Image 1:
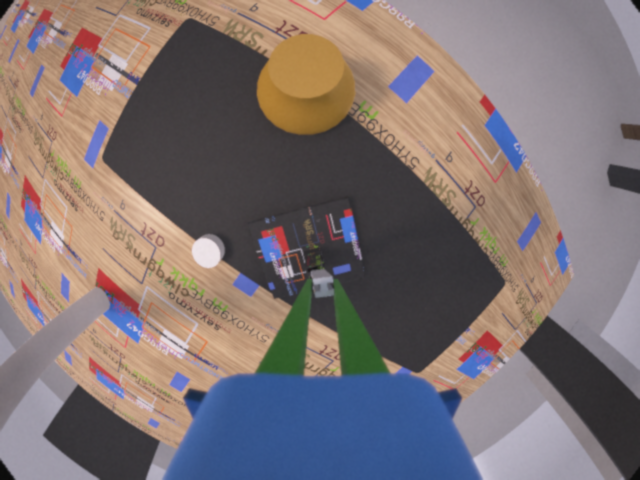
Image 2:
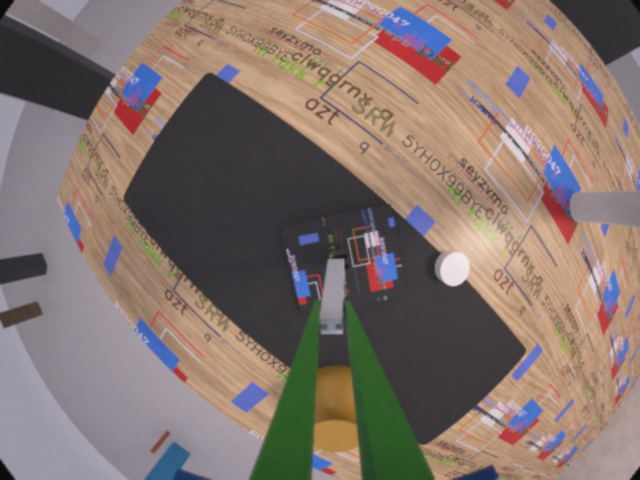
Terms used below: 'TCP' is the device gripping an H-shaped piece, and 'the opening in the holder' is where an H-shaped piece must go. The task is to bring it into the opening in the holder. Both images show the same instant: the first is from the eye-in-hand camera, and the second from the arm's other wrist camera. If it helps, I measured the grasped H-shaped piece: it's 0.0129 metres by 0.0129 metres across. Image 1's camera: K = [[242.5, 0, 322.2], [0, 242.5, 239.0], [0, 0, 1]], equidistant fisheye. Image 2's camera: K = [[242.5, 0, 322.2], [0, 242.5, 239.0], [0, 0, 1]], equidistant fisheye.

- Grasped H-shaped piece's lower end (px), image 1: (318, 276)
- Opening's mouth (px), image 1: (314, 273)
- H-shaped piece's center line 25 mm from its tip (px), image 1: (319, 279)
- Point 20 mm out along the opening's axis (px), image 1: (315, 282)
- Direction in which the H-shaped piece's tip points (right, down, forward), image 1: [-0.07, 0.05, 1.00]
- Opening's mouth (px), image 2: (340, 262)
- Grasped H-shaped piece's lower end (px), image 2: (336, 265)
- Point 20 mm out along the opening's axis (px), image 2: (340, 267)
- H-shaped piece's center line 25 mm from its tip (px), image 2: (334, 283)
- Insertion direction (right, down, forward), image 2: [0.07, -0.08, 0.99]
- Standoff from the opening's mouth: 9.6 mm
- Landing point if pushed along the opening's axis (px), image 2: (336, 263)
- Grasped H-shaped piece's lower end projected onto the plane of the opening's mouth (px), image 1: (317, 272)

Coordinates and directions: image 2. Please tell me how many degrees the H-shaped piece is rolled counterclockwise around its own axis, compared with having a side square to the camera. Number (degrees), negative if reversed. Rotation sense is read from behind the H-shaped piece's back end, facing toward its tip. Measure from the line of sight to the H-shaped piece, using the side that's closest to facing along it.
+8

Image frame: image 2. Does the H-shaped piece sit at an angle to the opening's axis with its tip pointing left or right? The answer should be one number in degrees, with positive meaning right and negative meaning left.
+1

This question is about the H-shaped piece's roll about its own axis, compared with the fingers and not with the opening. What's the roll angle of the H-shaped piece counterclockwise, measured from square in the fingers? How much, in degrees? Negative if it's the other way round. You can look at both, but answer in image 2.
+7

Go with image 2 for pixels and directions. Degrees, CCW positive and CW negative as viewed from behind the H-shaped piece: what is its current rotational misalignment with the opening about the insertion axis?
-8°

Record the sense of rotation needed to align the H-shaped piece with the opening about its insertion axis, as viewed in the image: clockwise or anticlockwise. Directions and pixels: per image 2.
anticlockwise

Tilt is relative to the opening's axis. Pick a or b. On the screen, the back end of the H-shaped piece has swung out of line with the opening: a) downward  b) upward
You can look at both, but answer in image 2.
a

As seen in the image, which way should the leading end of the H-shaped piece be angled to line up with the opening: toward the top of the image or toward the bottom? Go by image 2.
bottom

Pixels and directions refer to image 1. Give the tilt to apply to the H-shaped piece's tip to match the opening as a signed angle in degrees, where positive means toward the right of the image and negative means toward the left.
+2°

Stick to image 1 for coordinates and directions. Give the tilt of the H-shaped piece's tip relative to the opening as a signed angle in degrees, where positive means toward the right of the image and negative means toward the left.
-2°
